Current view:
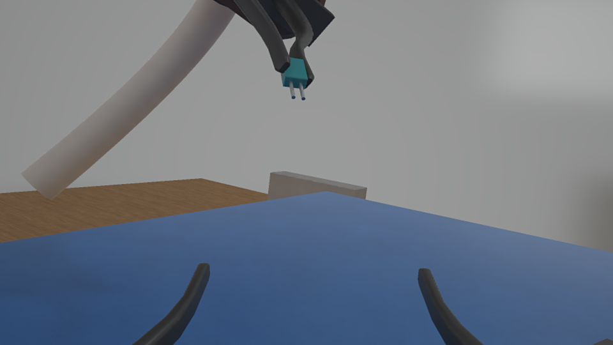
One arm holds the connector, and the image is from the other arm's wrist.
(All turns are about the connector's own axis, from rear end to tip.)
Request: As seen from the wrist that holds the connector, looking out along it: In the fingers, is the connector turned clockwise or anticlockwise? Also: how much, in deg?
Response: clockwise, 29°

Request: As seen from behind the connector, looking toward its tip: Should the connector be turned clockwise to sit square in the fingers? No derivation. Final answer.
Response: no
